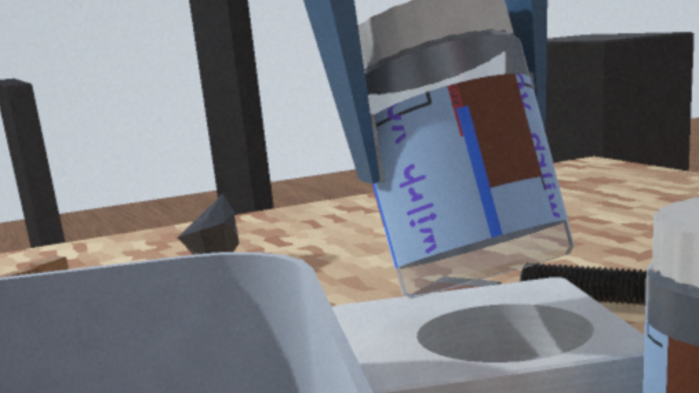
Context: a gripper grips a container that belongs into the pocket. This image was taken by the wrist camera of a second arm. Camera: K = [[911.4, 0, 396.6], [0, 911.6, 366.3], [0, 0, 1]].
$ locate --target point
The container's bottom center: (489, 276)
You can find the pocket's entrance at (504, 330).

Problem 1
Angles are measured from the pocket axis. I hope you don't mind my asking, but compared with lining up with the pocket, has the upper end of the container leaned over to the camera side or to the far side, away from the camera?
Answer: Far side
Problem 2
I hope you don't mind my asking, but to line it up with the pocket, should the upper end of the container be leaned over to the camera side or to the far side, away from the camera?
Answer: Camera side
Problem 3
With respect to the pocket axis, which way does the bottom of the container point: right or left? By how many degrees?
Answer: 13.1 degrees right
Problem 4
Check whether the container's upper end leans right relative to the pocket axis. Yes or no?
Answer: no
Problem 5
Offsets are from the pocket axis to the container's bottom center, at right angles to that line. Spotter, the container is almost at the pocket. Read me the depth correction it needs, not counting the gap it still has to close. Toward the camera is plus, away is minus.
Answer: -2 mm
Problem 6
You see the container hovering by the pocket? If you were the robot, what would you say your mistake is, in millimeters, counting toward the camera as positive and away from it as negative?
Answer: +2 mm
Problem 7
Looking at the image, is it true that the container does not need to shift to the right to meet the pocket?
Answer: No
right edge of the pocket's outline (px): (593, 327)
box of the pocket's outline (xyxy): [417, 303, 593, 362]
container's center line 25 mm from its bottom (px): (467, 197)
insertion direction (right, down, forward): [0.07, 0.93, 0.36]
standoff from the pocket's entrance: 19 mm
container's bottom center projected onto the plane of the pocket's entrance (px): (491, 333)
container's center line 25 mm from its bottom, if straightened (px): (486, 195)
